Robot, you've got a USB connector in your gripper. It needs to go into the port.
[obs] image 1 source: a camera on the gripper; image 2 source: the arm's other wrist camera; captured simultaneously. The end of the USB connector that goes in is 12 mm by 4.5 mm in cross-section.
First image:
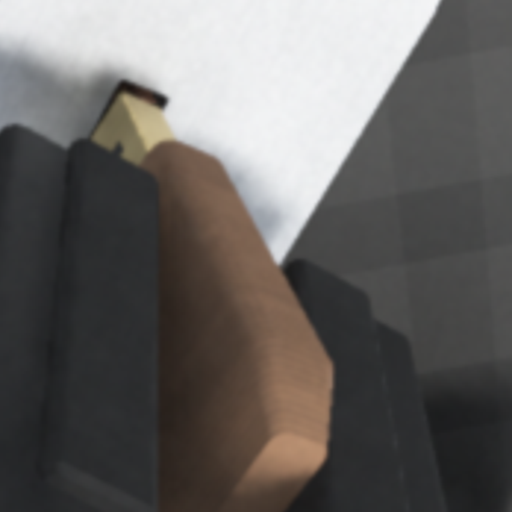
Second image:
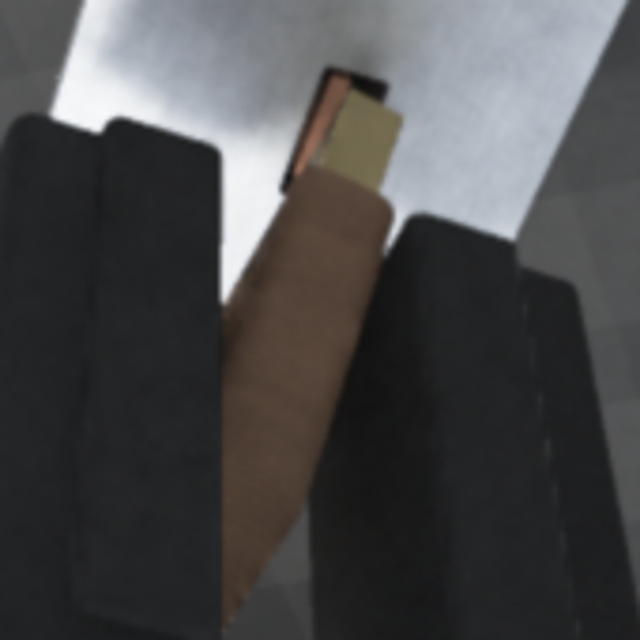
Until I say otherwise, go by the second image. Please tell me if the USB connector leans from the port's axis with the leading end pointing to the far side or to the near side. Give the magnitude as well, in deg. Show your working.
If it were straight, the USB connector would be seen about 38° from end-on
It's seen about 39° from end-on
Its tail end leans 39 - 38 = 1° to the far side, so its leading end points to the near side
=> Near side, 1°

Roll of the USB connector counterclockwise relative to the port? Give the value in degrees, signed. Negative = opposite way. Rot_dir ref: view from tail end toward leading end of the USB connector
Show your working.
Across its leading end, its midline runs from (316, 143) to (372, 170)
Matched to the port, that would run from (315, 145) to (373, 168)
So it's rolled about 6° clockwise
=> -6
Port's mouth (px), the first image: (115, 143)
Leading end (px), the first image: (106, 152)
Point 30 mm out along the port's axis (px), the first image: (142, 343)
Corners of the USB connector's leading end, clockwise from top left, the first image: (120, 90), (162, 108), (92, 213), (51, 196)
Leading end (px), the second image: (344, 157)
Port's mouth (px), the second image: (332, 139)
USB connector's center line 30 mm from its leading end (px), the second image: (239, 447)
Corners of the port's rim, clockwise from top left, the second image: (325, 63), (392, 82), (339, 211), (275, 193)
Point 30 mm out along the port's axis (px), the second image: (307, 431)
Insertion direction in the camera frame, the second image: [0.08, -0.58, 0.81]
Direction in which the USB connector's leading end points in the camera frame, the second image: [0.24, -0.56, 0.79]
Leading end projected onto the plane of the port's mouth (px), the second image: (346, 140)
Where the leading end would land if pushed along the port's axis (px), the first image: (105, 141)
